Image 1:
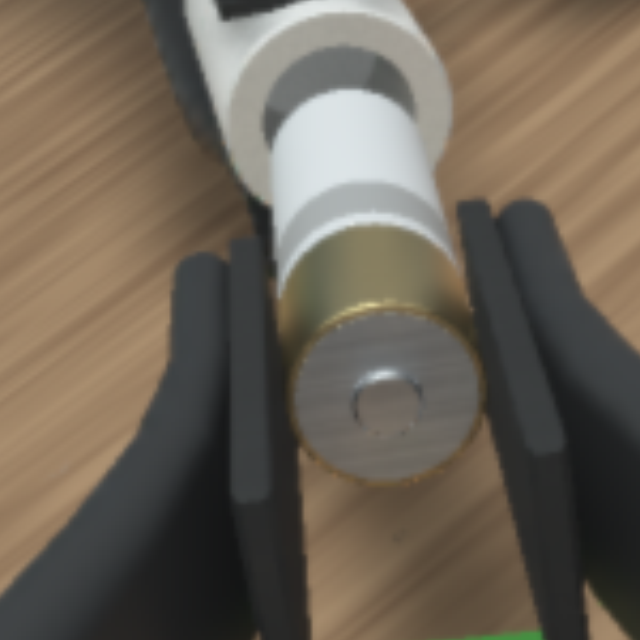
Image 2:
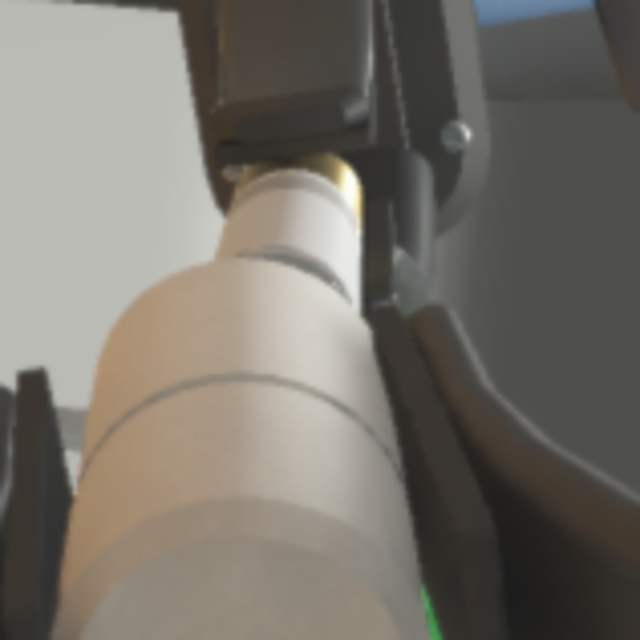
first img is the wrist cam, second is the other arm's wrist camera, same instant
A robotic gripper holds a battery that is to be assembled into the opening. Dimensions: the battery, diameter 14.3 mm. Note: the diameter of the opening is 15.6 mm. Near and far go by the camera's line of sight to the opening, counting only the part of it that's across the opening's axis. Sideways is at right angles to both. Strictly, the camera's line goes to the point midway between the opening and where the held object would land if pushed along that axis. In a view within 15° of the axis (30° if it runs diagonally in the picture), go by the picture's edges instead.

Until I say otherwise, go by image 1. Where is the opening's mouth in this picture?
(339, 119)
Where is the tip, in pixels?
(348, 163)
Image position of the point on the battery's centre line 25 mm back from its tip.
(365, 264)
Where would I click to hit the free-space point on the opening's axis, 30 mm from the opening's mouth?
(393, 235)
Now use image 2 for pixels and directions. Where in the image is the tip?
(276, 323)
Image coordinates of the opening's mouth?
(240, 394)
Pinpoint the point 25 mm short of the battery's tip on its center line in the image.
(288, 257)
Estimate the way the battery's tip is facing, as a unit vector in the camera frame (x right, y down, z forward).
[-0.13, 0.30, -0.95]
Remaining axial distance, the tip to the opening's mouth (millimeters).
19.2 mm
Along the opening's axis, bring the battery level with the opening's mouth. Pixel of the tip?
(281, 409)
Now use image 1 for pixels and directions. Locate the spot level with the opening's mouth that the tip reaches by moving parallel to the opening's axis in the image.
(317, 94)
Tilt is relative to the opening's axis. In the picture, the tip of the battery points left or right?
right
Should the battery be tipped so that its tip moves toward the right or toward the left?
Its tip should move toward the left.
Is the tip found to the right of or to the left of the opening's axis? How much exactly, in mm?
1.0 mm left
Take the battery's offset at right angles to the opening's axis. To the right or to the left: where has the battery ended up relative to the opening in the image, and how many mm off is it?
To the left, 1.0 mm
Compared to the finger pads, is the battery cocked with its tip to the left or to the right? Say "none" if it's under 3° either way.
none
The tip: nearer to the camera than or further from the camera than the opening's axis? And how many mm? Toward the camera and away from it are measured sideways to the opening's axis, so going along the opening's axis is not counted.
3.4 mm nearer
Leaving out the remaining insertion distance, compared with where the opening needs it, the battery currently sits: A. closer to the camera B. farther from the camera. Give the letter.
A
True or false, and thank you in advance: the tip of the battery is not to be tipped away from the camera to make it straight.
True
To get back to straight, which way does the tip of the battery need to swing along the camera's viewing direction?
Toward the camera
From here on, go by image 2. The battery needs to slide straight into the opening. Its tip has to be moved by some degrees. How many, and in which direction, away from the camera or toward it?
5 degrees, away from the camera.
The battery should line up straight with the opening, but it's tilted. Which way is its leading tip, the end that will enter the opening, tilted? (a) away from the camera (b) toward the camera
b
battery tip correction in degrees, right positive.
4
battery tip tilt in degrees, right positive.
-4
